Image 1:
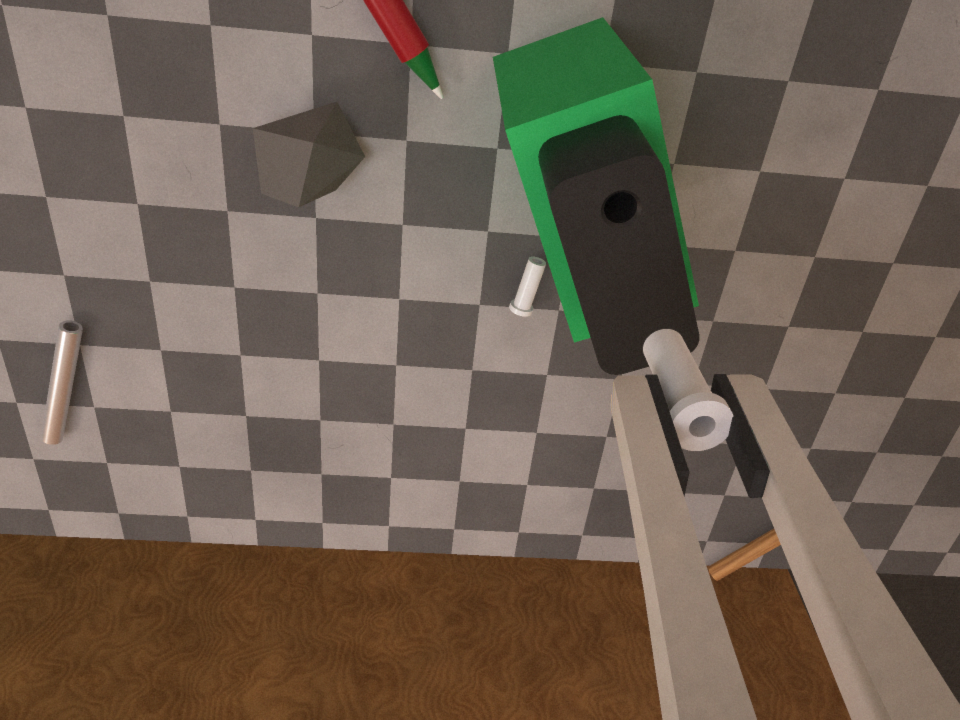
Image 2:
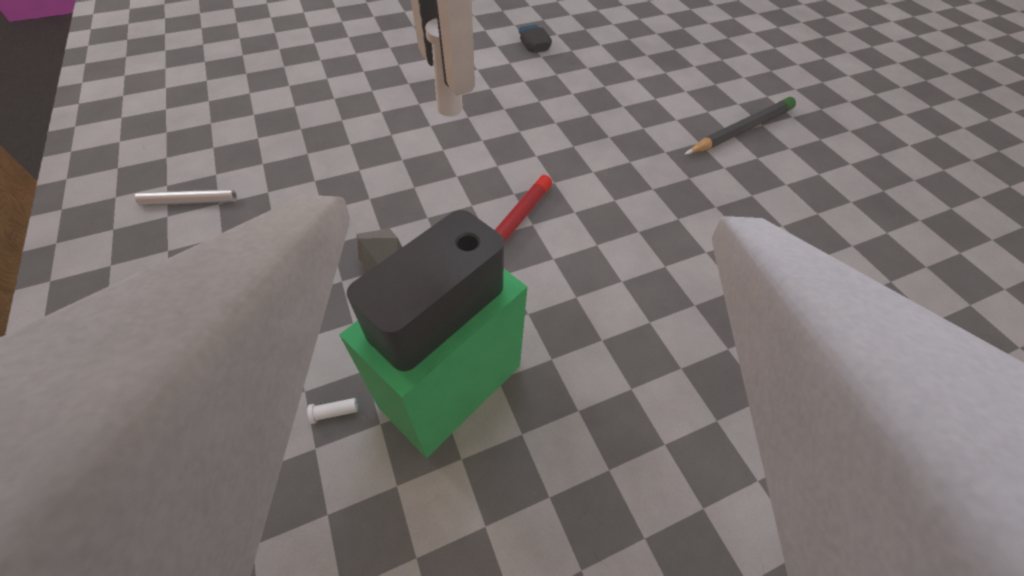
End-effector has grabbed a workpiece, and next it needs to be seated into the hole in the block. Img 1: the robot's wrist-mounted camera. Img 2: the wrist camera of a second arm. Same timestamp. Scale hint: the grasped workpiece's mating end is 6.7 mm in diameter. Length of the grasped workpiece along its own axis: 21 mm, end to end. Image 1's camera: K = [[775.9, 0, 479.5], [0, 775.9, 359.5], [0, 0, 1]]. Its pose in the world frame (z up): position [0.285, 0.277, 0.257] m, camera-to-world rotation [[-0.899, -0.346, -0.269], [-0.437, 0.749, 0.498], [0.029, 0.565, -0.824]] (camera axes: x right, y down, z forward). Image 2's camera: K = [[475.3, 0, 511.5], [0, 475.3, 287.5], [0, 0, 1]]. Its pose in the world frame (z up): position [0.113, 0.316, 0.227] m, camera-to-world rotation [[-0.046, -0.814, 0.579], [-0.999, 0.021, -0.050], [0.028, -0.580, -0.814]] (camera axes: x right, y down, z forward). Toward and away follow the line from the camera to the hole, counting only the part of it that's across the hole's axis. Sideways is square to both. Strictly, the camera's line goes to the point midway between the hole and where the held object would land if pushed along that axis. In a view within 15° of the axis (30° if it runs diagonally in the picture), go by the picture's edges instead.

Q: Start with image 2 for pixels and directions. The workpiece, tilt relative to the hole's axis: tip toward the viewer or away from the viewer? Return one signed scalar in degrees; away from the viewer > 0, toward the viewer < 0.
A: 1
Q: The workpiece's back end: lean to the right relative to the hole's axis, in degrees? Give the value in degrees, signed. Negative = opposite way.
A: 2
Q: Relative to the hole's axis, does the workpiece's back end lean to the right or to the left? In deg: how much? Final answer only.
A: 2 degrees right
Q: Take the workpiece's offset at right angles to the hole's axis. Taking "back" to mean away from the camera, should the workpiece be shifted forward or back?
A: forward
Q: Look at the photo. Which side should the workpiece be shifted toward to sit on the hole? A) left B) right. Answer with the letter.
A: B
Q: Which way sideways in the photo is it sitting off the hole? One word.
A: left
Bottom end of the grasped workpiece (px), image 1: (663, 346)
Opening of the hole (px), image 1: (621, 209)
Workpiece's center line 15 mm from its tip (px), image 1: (689, 400)
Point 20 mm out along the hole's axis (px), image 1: (639, 250)
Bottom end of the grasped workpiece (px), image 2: (449, 108)
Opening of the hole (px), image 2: (467, 241)
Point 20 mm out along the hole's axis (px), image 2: (464, 200)
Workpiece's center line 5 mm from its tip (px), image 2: (448, 91)
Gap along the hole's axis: 52 mm
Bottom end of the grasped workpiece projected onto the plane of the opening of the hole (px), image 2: (461, 238)
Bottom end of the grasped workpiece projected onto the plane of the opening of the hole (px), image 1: (610, 215)
